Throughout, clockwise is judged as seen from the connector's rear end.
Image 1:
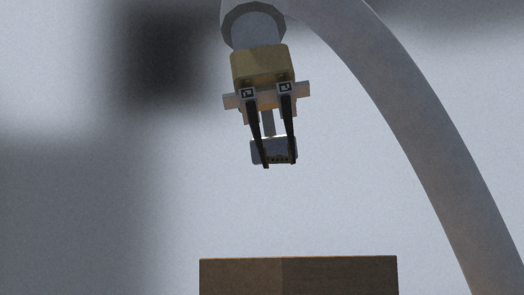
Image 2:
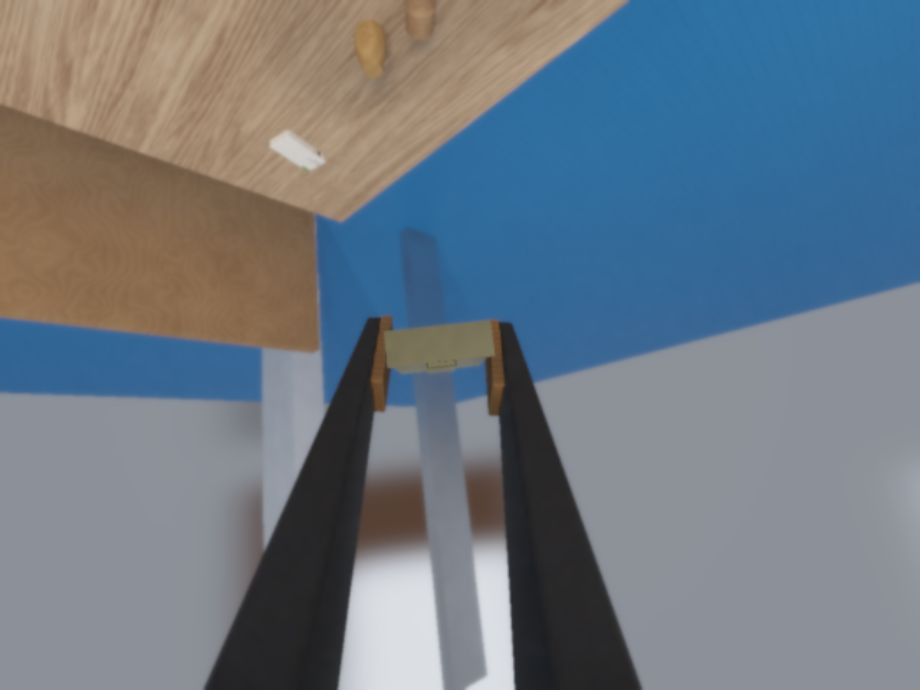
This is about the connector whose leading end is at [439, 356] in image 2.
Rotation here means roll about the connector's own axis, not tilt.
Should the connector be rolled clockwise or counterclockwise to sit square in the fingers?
clockwise
